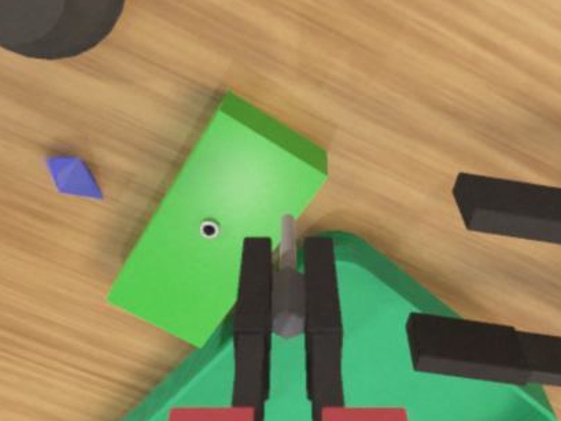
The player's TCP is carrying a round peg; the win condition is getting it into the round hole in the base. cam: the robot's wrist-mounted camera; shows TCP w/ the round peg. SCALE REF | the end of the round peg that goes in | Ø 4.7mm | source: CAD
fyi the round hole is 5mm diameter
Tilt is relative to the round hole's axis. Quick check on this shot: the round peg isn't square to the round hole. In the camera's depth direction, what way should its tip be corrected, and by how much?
Away from the camera, 1.8°

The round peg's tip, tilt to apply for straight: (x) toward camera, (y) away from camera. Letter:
y

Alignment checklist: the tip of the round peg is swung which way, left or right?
left

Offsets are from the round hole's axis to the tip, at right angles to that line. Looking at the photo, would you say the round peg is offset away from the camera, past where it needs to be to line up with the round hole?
No

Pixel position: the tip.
(288, 220)

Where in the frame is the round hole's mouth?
(209, 230)

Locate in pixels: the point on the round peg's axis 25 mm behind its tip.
(288, 264)

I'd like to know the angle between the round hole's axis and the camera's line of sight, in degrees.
30.9

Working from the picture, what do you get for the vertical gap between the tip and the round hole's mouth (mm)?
30

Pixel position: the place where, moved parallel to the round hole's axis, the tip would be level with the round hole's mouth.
(291, 180)

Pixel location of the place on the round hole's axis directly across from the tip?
(195, 274)
